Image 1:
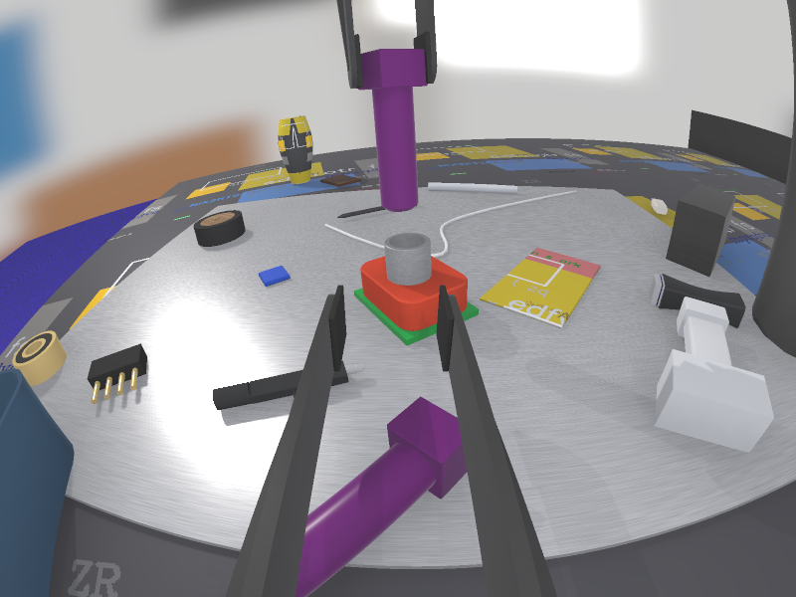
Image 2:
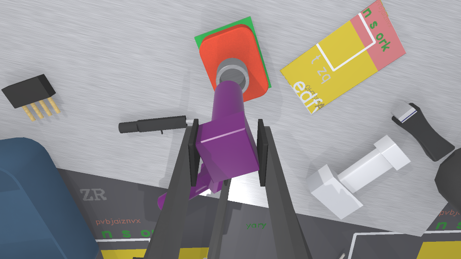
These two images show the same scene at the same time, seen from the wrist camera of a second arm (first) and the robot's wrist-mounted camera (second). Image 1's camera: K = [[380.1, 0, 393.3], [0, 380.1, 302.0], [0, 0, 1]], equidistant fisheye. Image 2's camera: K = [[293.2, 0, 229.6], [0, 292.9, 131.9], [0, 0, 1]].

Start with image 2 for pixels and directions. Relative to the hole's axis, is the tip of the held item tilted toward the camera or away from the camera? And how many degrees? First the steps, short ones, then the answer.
If it were straight, the held item would be seen about 21° from end-on
It's seen about 22° from end-on
Its back end leans 22 - 21 = 1° away from the camera, so its tip points toward the camera
Final answer: toward, 1 degree

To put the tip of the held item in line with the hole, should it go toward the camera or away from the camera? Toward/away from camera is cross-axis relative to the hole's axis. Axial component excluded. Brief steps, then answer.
Image 2: tip at (228, 92), hole at (232, 81)
Image 1: tip at (400, 207), hole at (407, 240)
Let g be the gap along the axis, d the offset away from image 2's camera, and s the offset to the right in image 2
s ≈ -2.7 mm
In image 2 it looks 6.7 mm out along the axis: 0.32 g + 0.95 d + 0.02 s = 6.7
In image 1 it looks 15.7 mm out along the axis: 0.92 g - 0.37 d + 0.08 s = 15.7
Solving: g = 17.8 mm, d = 1.1 mm
Final answer: toward

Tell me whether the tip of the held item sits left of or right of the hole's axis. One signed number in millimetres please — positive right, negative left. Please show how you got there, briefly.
Tip at (228, 92), hole at (232, 81)
Gap along the axis ≈ 17.7 mm
Pushed straight in, it lands at (228, 83)
Its miss has a component of 4.1 px left
Scale that way ≈ 1.5 px/mm
Offset = 4.1 / 1.5 = 2.7 mm
Final answer: -2.7

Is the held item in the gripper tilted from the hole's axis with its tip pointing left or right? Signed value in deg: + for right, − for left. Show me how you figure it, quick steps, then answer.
Tip at (228, 92)
50 mm back along its center line: (228, 132)
If it were straight, that would be at (228, 130)
The difference has a component of 0.1 px left
At about 2.14 px/mm, that's 0.1 / 2.14 = 0.0 mm
Its back end leans asin(0.0 / 50) = 0° that way
Final answer: 0
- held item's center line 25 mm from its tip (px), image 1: (396, 154)
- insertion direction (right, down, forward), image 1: [0.07, 0.85, 0.52]
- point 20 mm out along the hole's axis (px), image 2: (232, 92)
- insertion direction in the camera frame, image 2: [0.00, -0.47, 0.88]
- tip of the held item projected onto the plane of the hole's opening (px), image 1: (402, 242)
